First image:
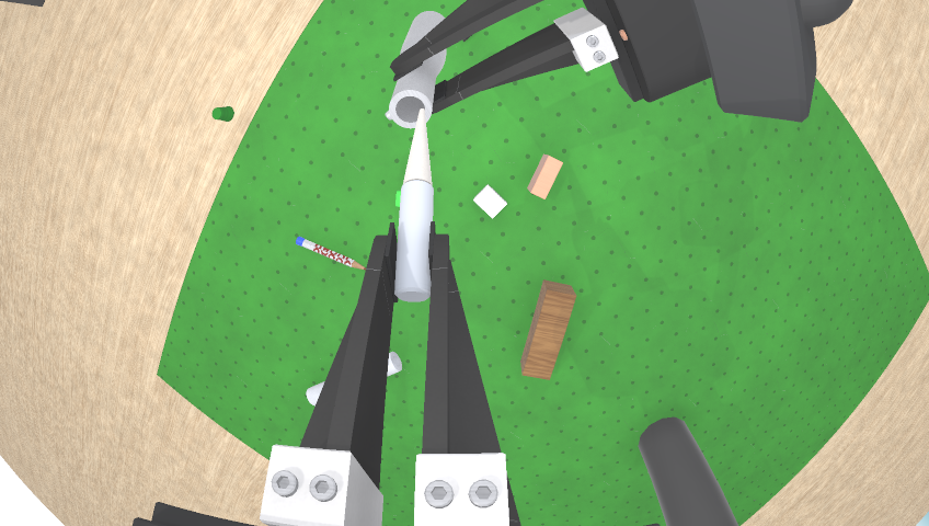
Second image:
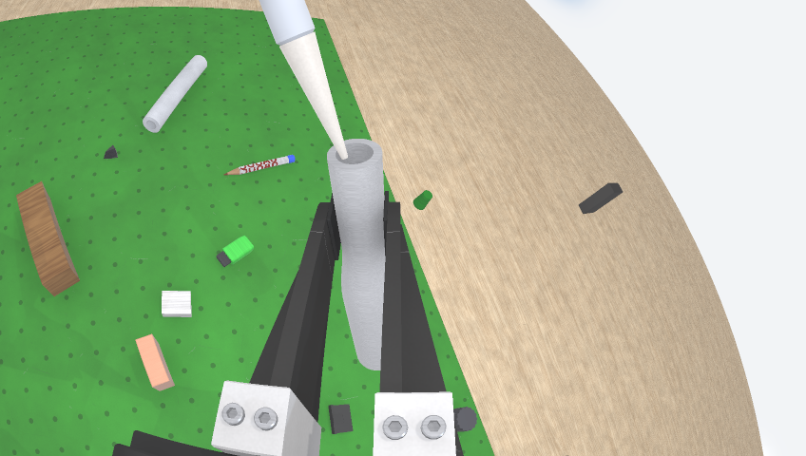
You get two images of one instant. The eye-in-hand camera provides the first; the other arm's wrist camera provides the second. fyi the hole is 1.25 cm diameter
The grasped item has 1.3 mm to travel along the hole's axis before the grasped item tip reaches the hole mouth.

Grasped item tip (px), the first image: [422, 110]
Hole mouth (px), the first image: [410, 109]
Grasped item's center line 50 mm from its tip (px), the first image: [416, 211]
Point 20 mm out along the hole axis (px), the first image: [405, 131]
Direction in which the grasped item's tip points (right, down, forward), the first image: [-0.01, -0.91, 0.42]
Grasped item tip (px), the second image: [344, 157]
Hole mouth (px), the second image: [354, 153]
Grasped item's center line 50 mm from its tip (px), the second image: [284, 7]
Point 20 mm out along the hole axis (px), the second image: [349, 97]
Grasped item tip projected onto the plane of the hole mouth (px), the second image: [345, 161]
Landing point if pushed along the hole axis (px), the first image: [422, 108]
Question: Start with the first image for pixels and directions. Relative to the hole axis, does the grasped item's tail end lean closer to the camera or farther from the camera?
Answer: Farther
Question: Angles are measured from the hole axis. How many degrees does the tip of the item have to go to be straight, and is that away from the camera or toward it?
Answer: 19°, away from the camera
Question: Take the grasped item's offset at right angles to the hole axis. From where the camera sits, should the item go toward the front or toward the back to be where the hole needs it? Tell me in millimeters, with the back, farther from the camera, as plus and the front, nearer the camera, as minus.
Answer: +1 mm
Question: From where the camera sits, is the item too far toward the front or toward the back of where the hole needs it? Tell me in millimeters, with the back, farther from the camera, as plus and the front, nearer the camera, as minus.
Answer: -1 mm
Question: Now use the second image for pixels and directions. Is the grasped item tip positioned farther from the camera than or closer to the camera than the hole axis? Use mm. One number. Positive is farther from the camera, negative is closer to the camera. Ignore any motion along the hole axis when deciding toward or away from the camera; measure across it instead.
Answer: -4
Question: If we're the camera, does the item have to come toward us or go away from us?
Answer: away from us
